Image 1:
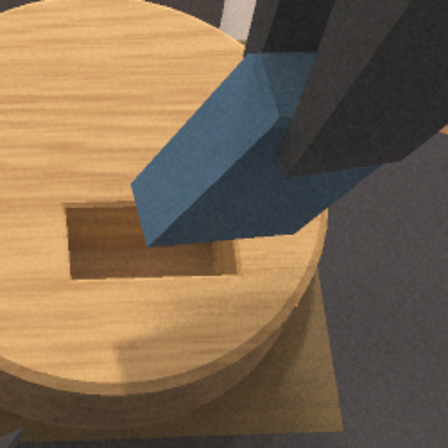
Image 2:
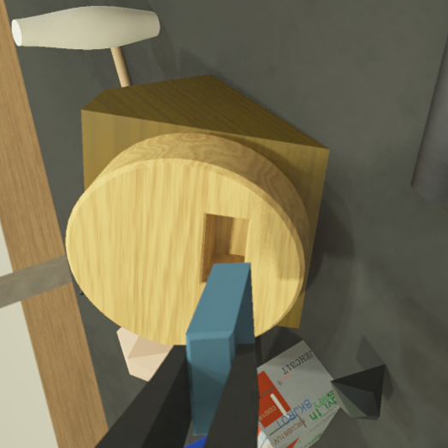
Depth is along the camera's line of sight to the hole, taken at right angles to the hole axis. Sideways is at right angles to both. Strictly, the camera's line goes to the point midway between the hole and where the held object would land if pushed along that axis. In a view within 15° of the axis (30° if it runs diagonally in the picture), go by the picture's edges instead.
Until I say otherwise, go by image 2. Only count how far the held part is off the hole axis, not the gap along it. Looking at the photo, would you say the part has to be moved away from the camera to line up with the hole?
Yes
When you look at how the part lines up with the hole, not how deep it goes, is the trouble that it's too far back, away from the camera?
No
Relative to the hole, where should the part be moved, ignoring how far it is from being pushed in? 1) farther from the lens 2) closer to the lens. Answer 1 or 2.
1
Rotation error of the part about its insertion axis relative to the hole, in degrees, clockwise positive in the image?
-10
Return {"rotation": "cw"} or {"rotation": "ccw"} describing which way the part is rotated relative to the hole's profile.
{"rotation": "ccw"}
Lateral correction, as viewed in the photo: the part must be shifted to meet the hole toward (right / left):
Left
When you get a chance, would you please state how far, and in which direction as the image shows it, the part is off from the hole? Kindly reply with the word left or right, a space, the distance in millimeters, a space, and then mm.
right 9 mm
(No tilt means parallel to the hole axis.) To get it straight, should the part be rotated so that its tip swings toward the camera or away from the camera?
Toward the camera
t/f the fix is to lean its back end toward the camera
false
